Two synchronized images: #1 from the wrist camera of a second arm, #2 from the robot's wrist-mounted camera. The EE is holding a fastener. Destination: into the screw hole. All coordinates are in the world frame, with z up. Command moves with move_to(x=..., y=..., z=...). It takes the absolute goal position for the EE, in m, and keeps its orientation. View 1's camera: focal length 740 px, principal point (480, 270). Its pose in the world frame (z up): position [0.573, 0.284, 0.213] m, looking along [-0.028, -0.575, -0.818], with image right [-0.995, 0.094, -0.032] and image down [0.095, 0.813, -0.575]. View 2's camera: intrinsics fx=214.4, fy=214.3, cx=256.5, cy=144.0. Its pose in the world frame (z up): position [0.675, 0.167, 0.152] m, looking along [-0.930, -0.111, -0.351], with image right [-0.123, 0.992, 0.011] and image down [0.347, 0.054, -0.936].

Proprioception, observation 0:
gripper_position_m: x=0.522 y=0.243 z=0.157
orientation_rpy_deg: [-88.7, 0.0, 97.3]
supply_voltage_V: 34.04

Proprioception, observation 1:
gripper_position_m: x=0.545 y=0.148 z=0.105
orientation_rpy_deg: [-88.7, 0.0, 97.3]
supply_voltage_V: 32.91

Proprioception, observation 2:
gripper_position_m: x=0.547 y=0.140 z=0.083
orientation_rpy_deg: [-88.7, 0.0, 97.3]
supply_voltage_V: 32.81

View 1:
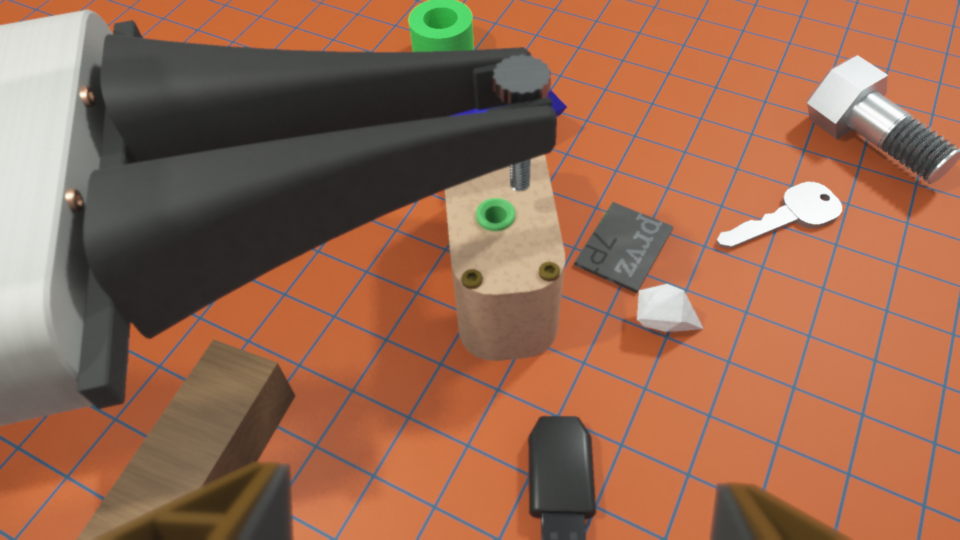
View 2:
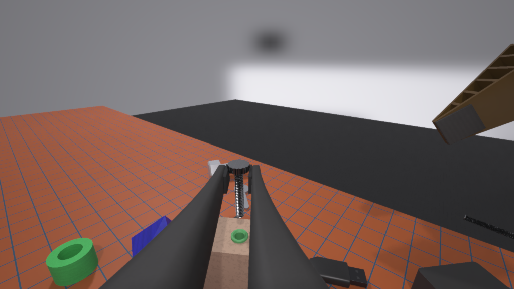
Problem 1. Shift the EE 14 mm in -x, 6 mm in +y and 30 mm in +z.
move_to(x=0.533, y=0.146, z=0.113)

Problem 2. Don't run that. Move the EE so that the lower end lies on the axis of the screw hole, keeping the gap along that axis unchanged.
move_to(x=0.554, y=0.141, z=0.083)

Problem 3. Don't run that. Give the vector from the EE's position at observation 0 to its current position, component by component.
x=0.025 y=-0.103 z=-0.074
